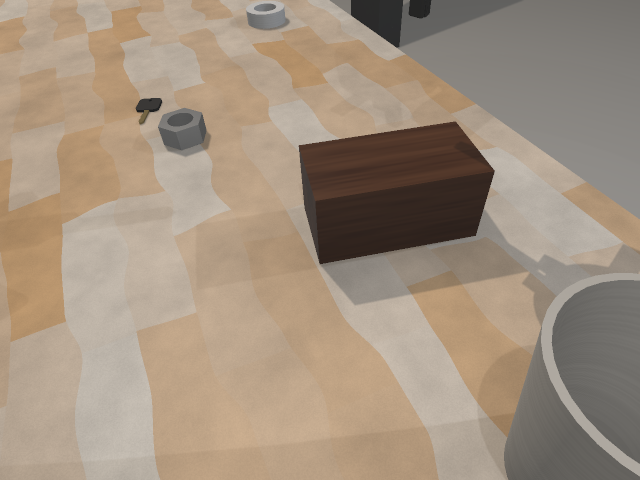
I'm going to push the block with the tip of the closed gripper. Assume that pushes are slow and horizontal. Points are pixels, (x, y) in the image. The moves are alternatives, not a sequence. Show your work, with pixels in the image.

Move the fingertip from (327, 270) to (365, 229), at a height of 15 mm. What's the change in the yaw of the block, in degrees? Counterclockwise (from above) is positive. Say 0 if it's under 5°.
Center of mass: (388, 191)
The line of the push goes through the center of mass.
The fingertip meets that side 48° from head-on, so it slides along it, and the force ends up left of the center of mass.
That turns it clockwise.
Answer: -15

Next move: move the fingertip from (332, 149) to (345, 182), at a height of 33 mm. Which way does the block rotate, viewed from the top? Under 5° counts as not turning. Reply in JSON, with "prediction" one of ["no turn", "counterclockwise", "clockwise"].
Center of mass: (388, 191)
Looking along the push, its line passes 30 mm right of the center of mass.
Pushing on the right turns it counterclockwise.
Answer: {"prediction": "counterclockwise"}

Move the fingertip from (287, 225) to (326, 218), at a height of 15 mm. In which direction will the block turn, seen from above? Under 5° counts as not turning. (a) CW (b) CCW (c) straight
Center of mass: (388, 191)
The line of the push goes through the center of mass.
That leaves almost no lever to turn it.
Answer: c

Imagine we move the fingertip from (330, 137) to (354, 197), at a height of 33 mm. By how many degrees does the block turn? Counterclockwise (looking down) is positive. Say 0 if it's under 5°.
Center of mass: (388, 191)
Looking along the push, its line passes 27 mm right of the center of mass.
Pushing on the right turns it counterclockwise.
Answer: 31

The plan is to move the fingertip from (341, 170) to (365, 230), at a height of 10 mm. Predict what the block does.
Center of mass: (388, 191)
Looking along the push, its line passes 22 mm right of the center of mass.
Pushing on the right turns it counterclockwise.
Answer: It slides, and turns counterclockwise by about 45° (seen from above).

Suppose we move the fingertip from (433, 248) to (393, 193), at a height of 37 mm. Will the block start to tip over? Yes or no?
Center of mass: (388, 191)
The push is 37 mm up, and the edge of the base is 31 mm past the center of mass.
Tipping takes table friction over about 0.8, and most tables have less.
Answer: No

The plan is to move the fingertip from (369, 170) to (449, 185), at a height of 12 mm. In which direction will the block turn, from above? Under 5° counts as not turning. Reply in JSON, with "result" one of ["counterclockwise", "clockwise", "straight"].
Center of mass: (388, 191)
Looking along the push, its line passes 42 mm left of the center of mass.
Pushing on the left turns it clockwise.
Answer: {"result": "clockwise"}

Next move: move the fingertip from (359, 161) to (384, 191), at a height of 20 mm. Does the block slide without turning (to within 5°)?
Center of mass: (388, 191)
Looking along the push, its line passes 3 mm left of the center of mass.
That leaves almost no lever to turn it.
Answer: Yes.
